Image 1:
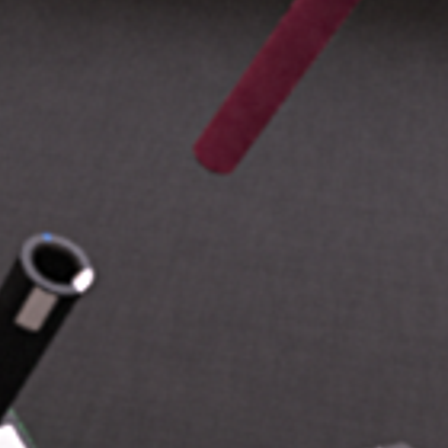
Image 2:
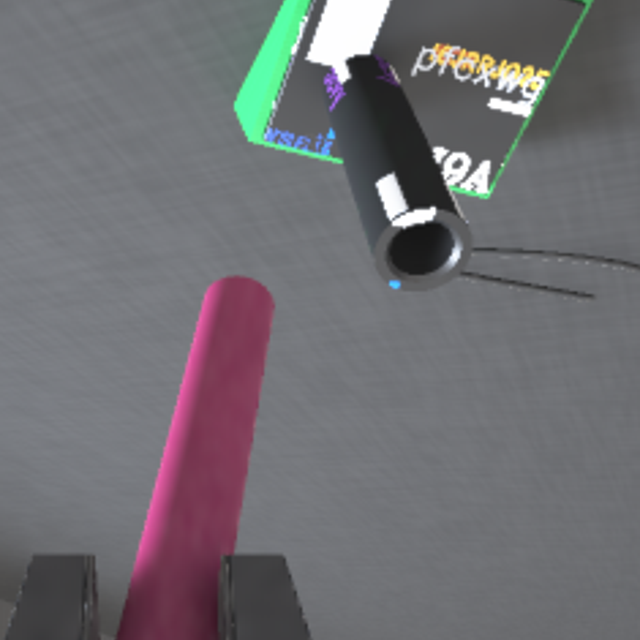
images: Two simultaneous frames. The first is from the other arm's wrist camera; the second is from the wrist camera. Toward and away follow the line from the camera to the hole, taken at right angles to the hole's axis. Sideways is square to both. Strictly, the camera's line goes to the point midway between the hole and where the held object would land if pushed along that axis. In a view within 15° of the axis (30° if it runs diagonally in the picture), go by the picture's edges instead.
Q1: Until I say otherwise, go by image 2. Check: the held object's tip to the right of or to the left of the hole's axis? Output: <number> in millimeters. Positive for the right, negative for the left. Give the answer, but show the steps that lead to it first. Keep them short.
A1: Tip at [240, 299], hole at [423, 251]
Gap along the axis ≈ 23.3 mm
Pushed straight in, it lands at [231, 219]
Its miss has a component of 177.9 px to the left
Scale that way ≈ 6.02 px/mm
Offset = 177.9 / 6.02 = 29.6 mm
Answer: -29.6

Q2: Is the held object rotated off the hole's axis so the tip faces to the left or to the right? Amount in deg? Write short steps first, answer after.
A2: Tip at [240, 299]
50 mm back along its center line: [183, 564]
If it were straight, that would be at [270, 565]
The difference has a component of 83.2 px to the left
At about 8.99 px/mm, that's 83.2 / 8.99 = 9.3 mm
Its tail end leans asin(9.3 / 50) = 11° that way, so its tip points to the right
Answer: 11° right

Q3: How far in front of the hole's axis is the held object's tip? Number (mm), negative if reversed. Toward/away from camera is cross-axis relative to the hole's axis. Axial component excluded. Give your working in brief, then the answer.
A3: Image 2: tip at [240, 299], hole at [423, 251]
Image 1: tip at [210, 162], hole at [56, 263]
Let g be the gap along the axis, d the offset away from image 2's camera, and s the offset to the right in image 2
s ≈ -29.6 mm
In image 2 it looks -3.3 mm out along the axis: 0.58 g + 0.81 d + 0.12 s = -3.3
In image 1 it looks 17.8 mm across the axis (right is positive): -1.0 d - 0.05 s = 17.8
Solving: g = 23.2 mm, d = -16.3 mm
Answer: +16.3

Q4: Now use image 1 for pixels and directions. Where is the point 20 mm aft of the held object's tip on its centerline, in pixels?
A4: [259, 94]

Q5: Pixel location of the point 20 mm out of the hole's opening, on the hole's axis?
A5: [91, 205]

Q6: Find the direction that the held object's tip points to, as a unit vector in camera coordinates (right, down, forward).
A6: [-0.38, 0.70, 0.60]

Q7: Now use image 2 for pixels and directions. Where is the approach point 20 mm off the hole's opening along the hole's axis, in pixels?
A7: [450, 321]

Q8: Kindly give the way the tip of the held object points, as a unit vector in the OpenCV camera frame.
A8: [0.19, -0.63, 0.76]

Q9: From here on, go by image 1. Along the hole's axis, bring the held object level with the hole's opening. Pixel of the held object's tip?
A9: [166, 229]

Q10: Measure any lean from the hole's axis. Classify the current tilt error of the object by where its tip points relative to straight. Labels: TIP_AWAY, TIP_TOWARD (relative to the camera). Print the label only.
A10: TIP_TOWARD

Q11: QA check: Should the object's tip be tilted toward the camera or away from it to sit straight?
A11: The tip should be tilted 11° away from the camera.
